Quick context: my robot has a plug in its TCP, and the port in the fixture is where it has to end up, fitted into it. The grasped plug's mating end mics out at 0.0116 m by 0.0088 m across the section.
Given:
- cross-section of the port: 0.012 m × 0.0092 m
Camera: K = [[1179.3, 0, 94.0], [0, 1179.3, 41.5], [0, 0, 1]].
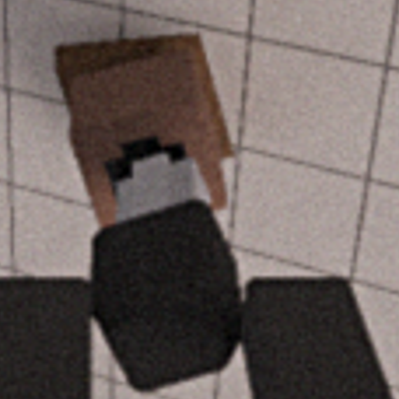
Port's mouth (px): [149, 172]
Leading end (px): [163, 186]
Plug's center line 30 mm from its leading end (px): [167, 327]
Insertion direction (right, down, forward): [0.02, -0.41, 0.91]
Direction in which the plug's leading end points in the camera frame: [0.04, -0.47, 0.88]
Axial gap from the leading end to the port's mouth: 7.6 mm
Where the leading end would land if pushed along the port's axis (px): [161, 160]
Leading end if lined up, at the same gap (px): [150, 199]
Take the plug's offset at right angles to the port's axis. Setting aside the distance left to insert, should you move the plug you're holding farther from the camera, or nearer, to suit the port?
Farther
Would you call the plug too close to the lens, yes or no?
Yes
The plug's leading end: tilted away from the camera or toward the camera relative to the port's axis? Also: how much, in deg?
Toward, 4 degrees
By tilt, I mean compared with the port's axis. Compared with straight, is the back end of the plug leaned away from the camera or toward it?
Away from the camera
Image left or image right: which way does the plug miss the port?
Image right
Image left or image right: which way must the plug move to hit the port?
Image left
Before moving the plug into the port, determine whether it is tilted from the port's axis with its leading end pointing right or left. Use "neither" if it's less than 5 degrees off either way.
neither
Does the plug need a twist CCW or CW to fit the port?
It needs a 7° twist CW.
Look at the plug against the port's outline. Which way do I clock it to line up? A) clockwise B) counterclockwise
A
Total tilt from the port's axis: 4 degrees
